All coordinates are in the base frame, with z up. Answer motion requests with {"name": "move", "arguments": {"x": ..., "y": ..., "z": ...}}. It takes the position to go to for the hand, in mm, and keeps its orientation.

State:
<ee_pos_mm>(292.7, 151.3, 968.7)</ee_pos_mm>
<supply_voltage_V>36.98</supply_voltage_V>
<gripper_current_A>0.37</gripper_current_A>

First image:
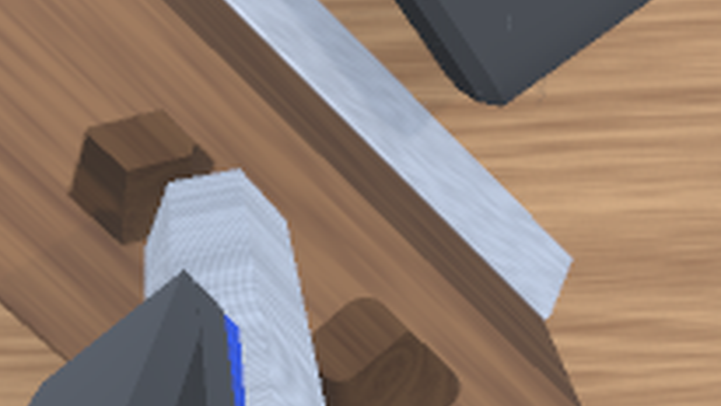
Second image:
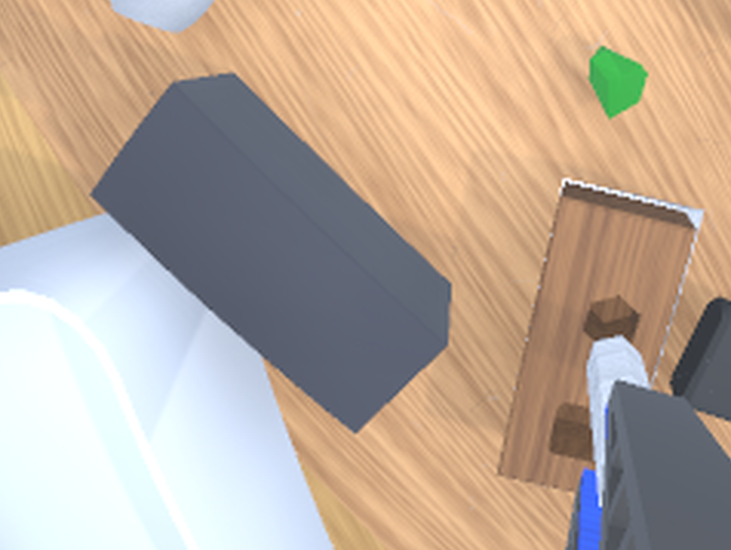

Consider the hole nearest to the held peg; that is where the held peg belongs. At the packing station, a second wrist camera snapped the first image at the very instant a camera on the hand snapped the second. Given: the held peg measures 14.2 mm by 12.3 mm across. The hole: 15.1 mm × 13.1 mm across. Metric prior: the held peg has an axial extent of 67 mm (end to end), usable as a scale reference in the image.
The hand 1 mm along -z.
{"name": "move", "arguments": {"x": 292.7, "y": 151.3, "z": 967.7}}
